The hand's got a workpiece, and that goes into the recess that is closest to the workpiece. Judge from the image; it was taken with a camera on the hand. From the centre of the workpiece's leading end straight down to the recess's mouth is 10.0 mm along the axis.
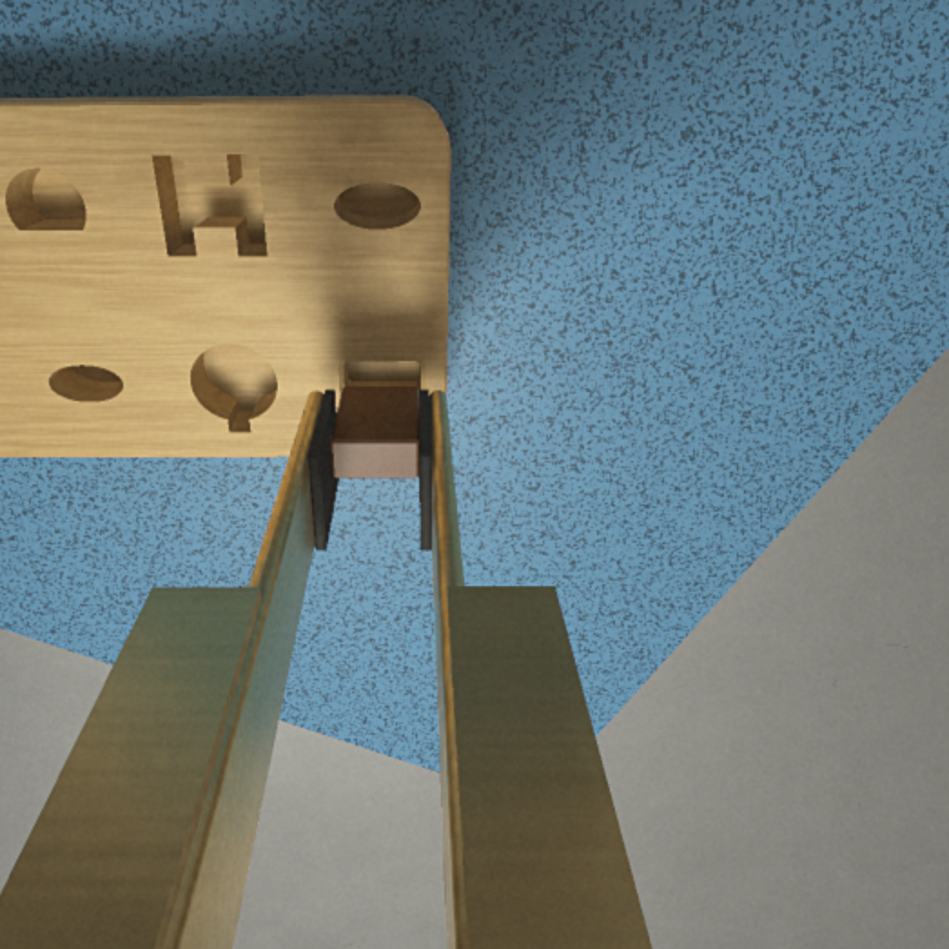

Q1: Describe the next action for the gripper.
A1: It's lined up and straight, so guide it straight in.

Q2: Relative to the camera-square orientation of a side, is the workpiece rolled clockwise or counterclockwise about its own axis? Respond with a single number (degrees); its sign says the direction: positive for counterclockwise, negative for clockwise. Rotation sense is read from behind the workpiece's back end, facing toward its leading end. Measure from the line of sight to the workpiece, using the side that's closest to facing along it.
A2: 6

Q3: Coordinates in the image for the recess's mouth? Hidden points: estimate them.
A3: [382, 382]

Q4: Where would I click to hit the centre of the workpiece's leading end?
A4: [380, 402]

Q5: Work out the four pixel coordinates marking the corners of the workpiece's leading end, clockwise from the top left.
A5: [344, 387], [416, 387], [416, 417], [346, 417]

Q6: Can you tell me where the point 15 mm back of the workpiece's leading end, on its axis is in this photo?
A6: [377, 439]

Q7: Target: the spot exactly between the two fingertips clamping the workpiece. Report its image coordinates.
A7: [378, 432]

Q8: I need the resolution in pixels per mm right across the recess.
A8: 4.1

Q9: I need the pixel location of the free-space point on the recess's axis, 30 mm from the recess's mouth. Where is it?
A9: [375, 455]

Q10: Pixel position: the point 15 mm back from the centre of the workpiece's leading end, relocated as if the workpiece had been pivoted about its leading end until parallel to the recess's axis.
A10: [377, 439]

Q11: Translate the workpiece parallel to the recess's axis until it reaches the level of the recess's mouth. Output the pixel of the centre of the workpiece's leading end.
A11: [382, 381]

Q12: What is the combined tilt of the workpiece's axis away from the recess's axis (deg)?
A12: 0
